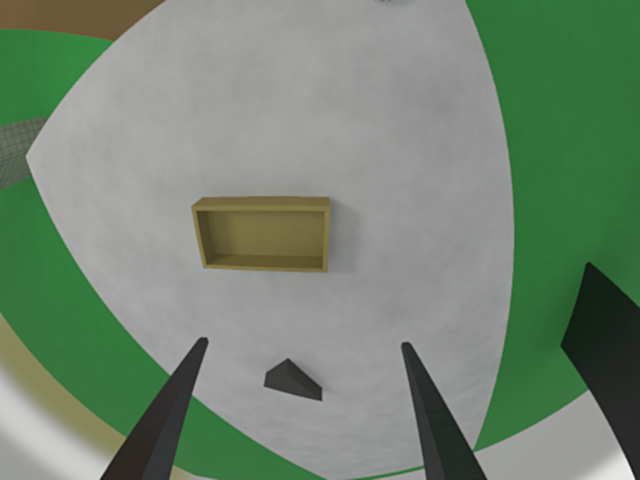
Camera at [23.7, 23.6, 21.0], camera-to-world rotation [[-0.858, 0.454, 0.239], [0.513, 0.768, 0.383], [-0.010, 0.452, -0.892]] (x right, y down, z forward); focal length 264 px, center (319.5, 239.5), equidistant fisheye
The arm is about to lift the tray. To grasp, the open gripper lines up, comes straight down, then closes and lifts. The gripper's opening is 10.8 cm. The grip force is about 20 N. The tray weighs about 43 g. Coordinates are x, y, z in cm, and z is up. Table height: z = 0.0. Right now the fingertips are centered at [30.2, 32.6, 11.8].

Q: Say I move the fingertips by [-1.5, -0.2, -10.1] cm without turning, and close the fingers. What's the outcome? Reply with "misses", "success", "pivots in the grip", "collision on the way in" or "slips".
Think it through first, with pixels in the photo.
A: Open fingertips: [260, 243] and [388, 243]
Their height above the table: 1.7 cm
Way in: clear.
The fingers overlap it by 0.7 cm from their tips.
Width at the pads: 0.3 cm
Once gripped, the pads press on it head-on.
Weight: about 43 g
Center of mass: [262, 232], 5.5 cm horizontally from the middle of where it's gripped
The pads can hold that.
Answer: success
